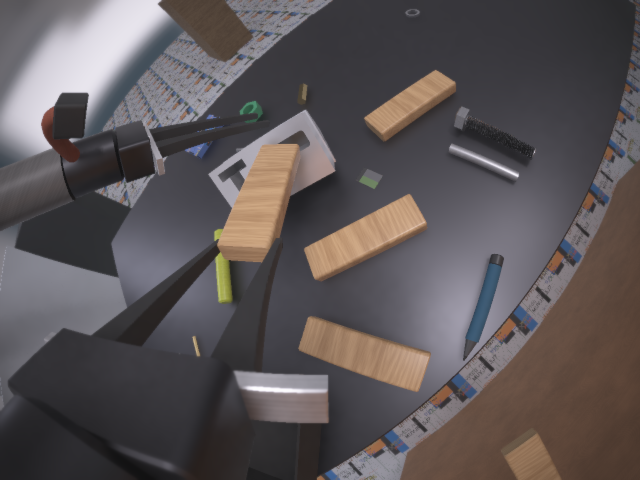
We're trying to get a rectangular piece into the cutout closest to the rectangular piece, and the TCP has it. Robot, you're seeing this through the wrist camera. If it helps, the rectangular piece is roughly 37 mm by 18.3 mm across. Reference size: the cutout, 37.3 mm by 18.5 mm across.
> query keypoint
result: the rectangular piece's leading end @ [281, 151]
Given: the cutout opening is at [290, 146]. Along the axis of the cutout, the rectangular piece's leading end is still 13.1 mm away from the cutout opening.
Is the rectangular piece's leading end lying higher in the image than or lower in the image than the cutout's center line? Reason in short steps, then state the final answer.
Tip at [281, 151], cutout at [290, 146]
Gap along the axis ≈ 13.1 mm
Pushed straight in, it lands at [283, 149]
Its miss has a component of 2.9 px toward the bottom of the picture
Scale that way ≈ 0.98 px/mm
Offset = 2.9 / 0.98 = 3.0 mm
Answer: Lower

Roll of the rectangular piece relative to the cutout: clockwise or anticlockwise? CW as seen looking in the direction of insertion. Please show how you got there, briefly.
Across its tip, its midline runs from [263, 152] to [298, 151]
Matched to the cutout, that would run from [267, 159] to [295, 144]
So it's rolled about 28° clockwise
Answer: Clockwise

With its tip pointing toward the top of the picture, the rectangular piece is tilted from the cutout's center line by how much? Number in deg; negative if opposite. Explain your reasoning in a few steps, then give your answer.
Tip at [281, 151]
50 mm back along its center line: [268, 184]
If it were straight, that would be at [271, 162]
The difference has a component of 23.3 px toward the bottom of the picture
At about 1.2 px/mm, that's 23.3 / 1.2 = 19.4 mm
Its rear end leans asin(19.4 / 50) = 23° that way, so its tip points toward the top of the picture
Answer: 23

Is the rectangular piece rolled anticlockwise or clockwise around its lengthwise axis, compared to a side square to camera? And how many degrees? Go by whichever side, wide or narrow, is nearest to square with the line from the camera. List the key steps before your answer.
Across its tip, its midline runs from [263, 152] to [298, 151]
Square to the camera, that would run from [264, 145] to [297, 157]
So it's rolled about 26° anticlockwise
Answer: Anticlockwise, 26°

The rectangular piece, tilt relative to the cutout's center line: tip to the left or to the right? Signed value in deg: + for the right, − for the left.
5

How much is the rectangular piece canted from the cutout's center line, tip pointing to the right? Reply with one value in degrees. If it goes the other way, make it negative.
5

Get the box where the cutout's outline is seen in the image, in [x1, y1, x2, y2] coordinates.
[270, 129, 311, 163]

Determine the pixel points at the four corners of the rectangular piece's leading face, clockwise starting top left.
[262, 145], [298, 144], [299, 158], [265, 158]

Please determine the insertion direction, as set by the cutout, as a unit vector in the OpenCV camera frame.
[0.02, -0.46, 0.89]

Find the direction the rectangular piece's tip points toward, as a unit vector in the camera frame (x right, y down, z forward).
[0.10, -0.77, 0.63]

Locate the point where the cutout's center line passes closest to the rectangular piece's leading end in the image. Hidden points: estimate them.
[289, 148]
